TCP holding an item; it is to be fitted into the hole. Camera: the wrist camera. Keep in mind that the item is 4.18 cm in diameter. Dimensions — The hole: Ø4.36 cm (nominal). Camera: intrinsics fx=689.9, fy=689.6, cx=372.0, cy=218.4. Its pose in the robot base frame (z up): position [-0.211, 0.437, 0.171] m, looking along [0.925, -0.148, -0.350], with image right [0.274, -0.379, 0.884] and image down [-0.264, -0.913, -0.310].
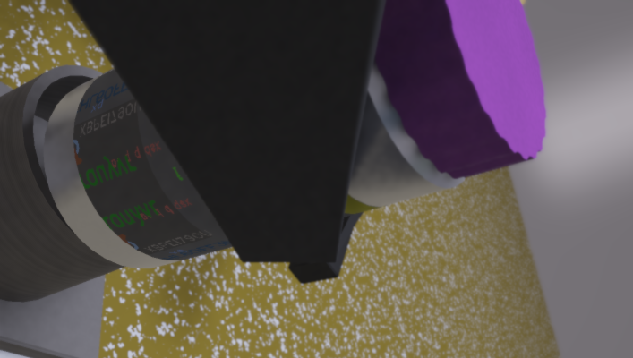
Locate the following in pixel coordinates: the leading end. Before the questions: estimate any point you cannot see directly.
[127, 175]

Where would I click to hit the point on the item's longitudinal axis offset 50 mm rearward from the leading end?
[309, 107]

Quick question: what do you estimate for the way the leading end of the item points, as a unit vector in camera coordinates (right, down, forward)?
[-0.84, 0.22, 0.50]

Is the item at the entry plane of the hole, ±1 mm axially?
no

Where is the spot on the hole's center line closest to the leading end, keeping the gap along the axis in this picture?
[146, 146]

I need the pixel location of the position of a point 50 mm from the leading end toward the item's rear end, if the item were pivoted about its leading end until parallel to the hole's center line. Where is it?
[324, 89]

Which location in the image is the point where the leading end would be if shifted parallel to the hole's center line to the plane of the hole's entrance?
[90, 191]

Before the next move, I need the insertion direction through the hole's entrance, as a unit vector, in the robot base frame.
[0.00, 0.00, -1.00]

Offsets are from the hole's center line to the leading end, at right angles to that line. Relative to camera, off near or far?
Near

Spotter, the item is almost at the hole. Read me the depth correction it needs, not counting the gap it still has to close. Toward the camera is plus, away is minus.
-11.2 mm

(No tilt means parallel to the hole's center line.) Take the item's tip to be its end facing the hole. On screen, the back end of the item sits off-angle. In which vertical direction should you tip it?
Up

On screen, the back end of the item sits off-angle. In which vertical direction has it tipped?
Down

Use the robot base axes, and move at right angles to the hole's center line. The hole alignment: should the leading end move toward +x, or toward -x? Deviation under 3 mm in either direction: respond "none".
+x

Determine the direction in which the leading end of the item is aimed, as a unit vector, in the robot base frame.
[0.17, 0.04, -0.98]

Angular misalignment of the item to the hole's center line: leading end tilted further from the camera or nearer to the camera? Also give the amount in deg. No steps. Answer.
further, 10°

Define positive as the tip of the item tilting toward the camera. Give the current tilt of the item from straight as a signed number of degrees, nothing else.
-10
